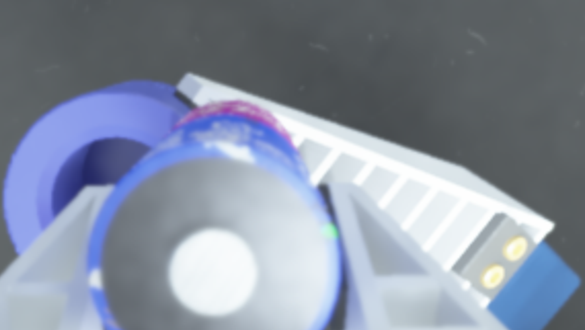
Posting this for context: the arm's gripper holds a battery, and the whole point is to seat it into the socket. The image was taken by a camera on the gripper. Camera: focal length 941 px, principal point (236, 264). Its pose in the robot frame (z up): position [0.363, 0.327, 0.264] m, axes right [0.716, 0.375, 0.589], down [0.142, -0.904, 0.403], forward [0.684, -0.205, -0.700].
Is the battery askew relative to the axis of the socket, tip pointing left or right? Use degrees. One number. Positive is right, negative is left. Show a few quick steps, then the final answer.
Tip at (230, 167)
50 mm back along its center line: (220, 225)
If it were straight, that would be at (230, 226)
The difference has a component of 9.4 px left
At about 9.7 px/mm, that's 9.4 / 9.7 = 1.0 mm
Its back end leans asin(1.0 / 50) = 1° that way, so its tip points right
So: +1

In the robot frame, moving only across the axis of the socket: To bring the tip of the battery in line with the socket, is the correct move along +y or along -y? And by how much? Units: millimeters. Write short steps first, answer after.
Move right ≈ -18.4 mm, along [0.72, 0.37, 0.59]
Move down in the image ≈ 6.5 mm, along [0.29, -0.93, 0.24]
y: -18.4 × 0.37 + 6.5 × -0.93 = -12.9 mm
So: 12.9 mm -y

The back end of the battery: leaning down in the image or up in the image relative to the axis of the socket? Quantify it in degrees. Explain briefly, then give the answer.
Tip at (230, 167)
50 mm back along its center line: (220, 225)
If it were straight, that would be at (230, 226)
The difference has a component of 0.9 px up in the image
At about 9.53 px/mm, that's 0.9 / 9.53 = 0.1 mm
Its back end leans asin(0.1 / 50) = 0° that way
So: 0 deg

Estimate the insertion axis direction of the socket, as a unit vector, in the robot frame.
[0.63, 0.00, -0.78]

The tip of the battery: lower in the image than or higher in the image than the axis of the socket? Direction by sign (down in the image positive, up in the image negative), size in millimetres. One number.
-6.5

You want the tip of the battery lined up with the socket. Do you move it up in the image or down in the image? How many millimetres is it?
6.5 mm down

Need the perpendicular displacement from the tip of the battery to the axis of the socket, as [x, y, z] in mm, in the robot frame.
[-11.3, -12.9, -9.2]

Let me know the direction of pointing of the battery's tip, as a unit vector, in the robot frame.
[0.65, 0.01, -0.76]
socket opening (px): (115, 205)
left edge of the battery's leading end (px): (163, 167)
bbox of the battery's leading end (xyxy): [163, 99, 298, 233]
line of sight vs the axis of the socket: 12 deg
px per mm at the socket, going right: 6.3
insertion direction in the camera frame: [0.00, -0.22, 0.97]

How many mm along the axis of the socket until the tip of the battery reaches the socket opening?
Unclear from nearly end-on: roughly 0 to 13 mm. A side view would help.
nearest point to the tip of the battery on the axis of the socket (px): (113, 208)
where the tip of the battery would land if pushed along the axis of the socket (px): (230, 164)
